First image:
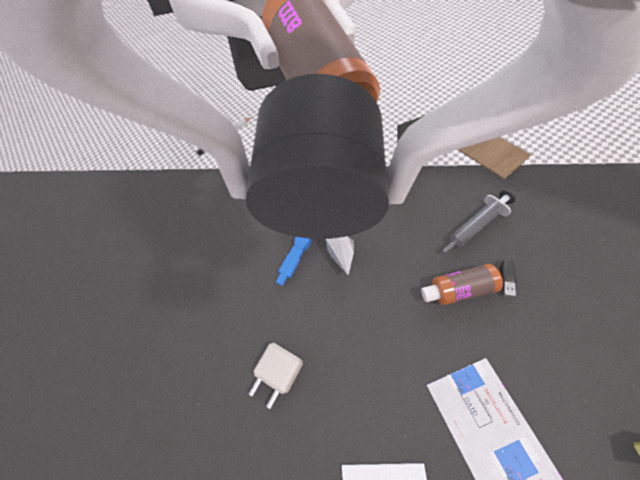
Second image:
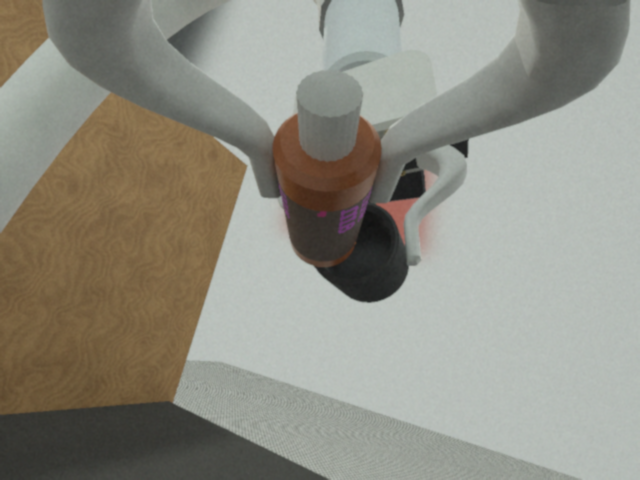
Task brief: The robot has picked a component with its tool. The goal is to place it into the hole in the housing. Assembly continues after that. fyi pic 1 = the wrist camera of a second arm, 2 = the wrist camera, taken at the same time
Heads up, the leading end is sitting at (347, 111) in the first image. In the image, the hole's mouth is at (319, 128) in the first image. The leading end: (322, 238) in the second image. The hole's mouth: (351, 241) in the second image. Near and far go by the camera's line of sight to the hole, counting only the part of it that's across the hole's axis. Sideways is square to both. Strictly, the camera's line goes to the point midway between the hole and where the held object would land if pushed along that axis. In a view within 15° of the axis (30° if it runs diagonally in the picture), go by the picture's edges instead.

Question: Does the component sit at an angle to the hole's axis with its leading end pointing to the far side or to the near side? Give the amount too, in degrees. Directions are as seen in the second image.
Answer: 15° to the far side
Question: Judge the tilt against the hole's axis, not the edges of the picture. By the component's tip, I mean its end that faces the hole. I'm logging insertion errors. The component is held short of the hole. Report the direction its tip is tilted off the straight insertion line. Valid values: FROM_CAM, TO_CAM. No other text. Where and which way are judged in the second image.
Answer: FROM_CAM
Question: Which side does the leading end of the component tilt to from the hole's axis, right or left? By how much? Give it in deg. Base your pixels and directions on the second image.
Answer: 18° left
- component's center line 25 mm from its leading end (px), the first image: (318, 62)
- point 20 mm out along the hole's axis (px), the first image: (321, 82)
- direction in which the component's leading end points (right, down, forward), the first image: [0.38, 0.85, -0.37]
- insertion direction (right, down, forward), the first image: [-0.03, 0.91, -0.41]
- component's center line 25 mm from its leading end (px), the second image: (324, 203)
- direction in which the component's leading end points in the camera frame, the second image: [-0.01, 0.41, 0.91]
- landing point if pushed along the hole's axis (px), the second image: (331, 247)
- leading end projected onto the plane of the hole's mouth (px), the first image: (347, 134)
